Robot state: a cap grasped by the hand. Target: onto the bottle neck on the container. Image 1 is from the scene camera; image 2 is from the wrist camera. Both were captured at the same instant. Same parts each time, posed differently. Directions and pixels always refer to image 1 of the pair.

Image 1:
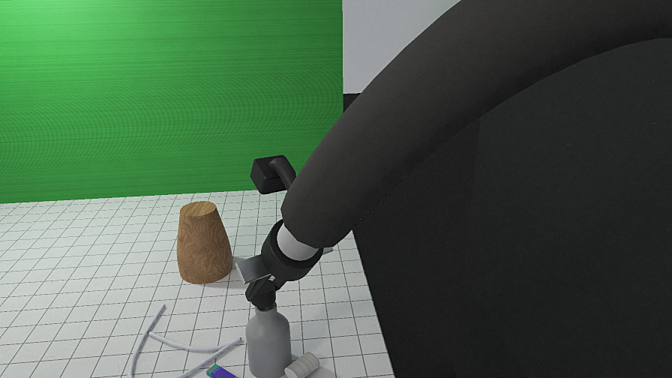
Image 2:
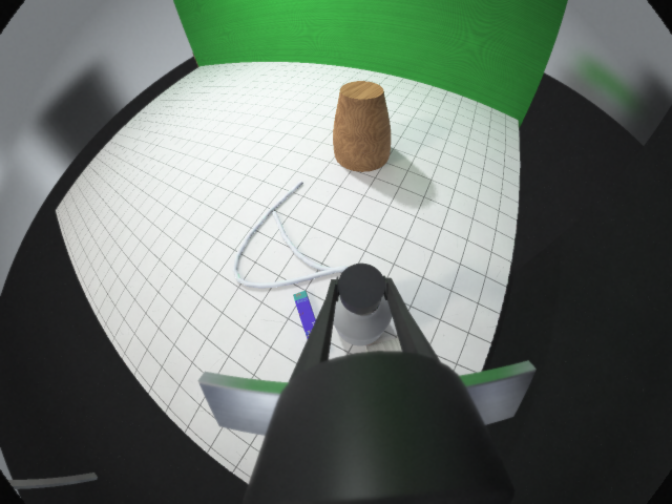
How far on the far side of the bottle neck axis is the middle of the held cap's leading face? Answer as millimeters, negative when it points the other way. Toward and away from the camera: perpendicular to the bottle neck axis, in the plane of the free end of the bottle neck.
0.9

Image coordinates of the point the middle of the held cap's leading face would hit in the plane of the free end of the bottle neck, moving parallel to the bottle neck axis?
(263, 305)

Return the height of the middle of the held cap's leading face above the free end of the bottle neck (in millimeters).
8.4 mm

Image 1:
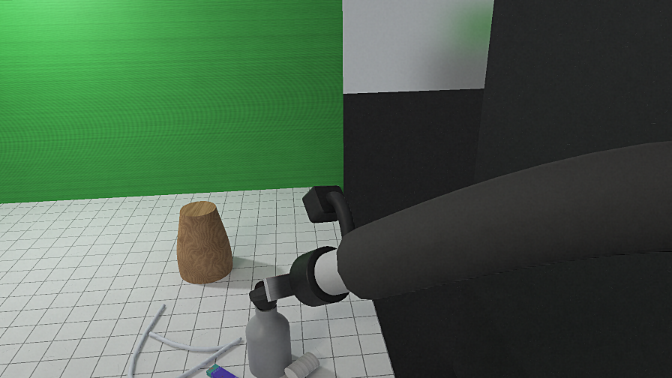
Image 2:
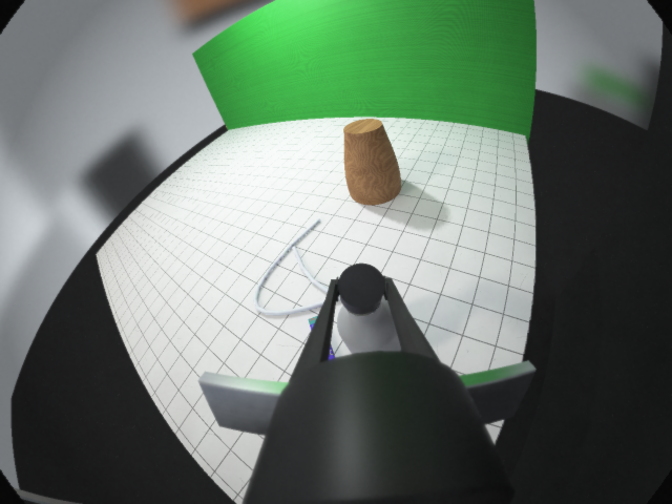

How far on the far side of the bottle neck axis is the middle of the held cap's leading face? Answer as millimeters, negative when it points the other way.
2.5

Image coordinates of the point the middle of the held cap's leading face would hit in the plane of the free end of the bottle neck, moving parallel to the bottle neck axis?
(264, 304)

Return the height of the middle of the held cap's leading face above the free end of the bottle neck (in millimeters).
5.3 mm

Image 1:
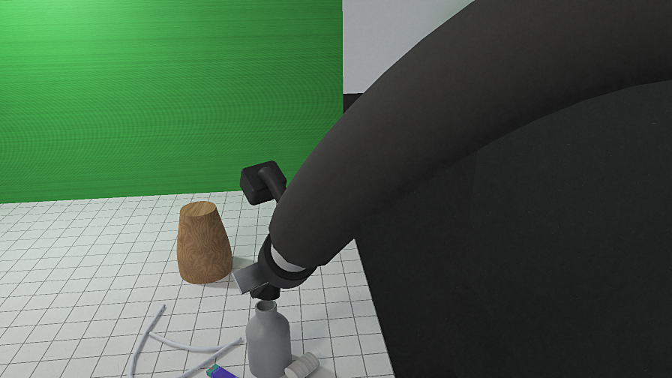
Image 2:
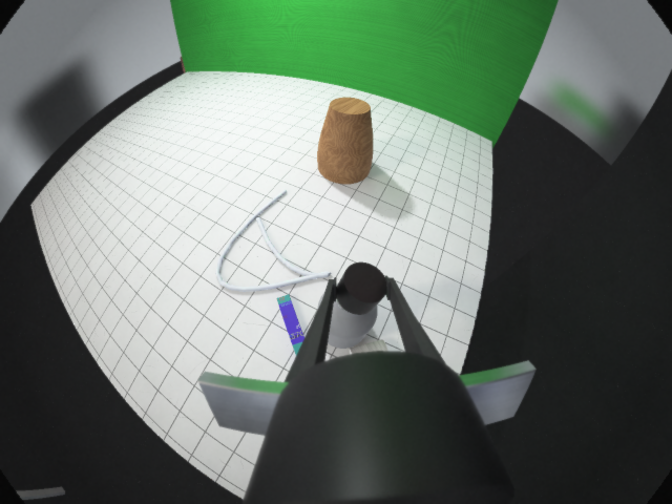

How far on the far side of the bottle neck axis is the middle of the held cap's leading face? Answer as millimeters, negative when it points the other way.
-5.0

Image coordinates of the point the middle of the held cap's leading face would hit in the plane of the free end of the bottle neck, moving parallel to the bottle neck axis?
(268, 307)

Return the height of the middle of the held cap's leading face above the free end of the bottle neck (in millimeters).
18.3 mm
